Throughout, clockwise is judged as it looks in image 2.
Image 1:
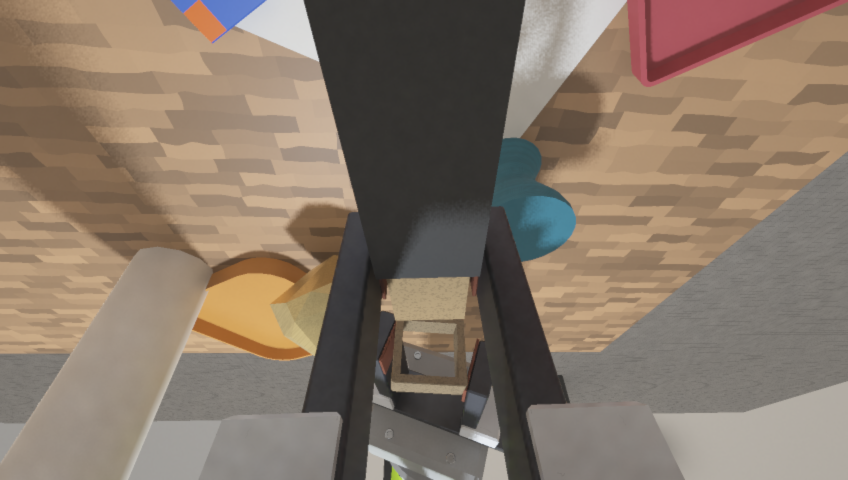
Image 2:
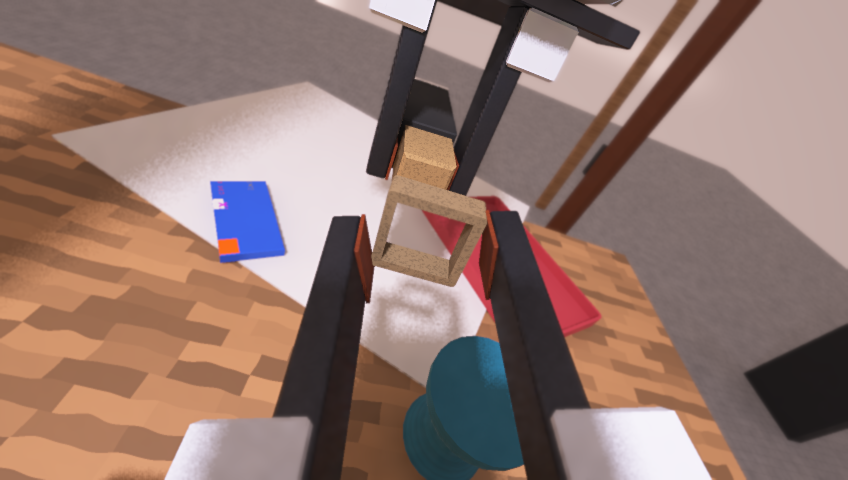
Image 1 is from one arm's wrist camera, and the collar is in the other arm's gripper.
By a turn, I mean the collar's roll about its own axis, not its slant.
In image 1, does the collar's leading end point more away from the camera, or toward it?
toward
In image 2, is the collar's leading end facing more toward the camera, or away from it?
away
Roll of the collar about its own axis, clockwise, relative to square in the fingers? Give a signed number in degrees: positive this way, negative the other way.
18
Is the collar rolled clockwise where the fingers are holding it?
yes
